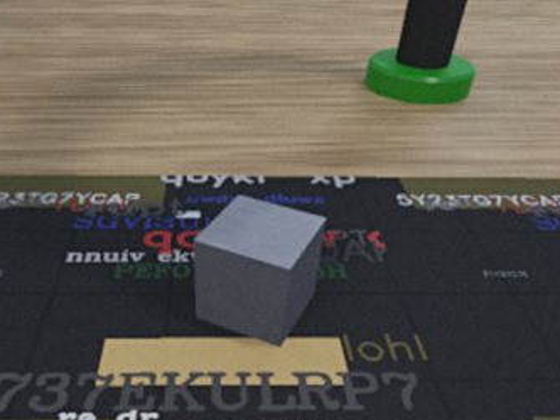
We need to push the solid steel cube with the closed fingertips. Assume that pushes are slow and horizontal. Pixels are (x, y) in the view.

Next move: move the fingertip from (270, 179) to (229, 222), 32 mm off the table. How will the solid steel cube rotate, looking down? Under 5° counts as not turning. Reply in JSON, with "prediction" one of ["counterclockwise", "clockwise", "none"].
{"prediction": "counterclockwise"}
